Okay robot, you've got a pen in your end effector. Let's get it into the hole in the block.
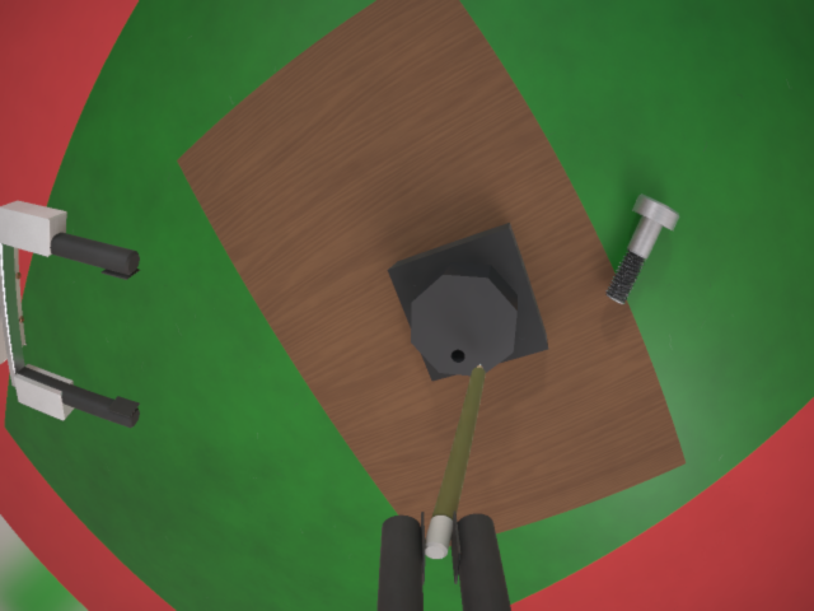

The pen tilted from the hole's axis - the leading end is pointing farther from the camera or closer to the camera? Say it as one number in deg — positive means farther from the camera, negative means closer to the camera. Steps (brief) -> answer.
If it were straight, the pen would be seen about 25° from end-on
It's seen about 24° from end-on
Its tail end leans 25 - 24 = 1° closer to the camera, so its leading end points farther from the camera
=> 1
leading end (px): [480, 364]
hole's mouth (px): [458, 356]
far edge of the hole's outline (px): [456, 362]
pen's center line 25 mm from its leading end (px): [476, 383]
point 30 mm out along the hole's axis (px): [450, 378]
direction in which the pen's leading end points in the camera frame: [0.23, -0.28, 0.93]
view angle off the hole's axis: 25°
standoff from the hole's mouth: 6.4 mm
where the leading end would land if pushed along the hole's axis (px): [481, 360]
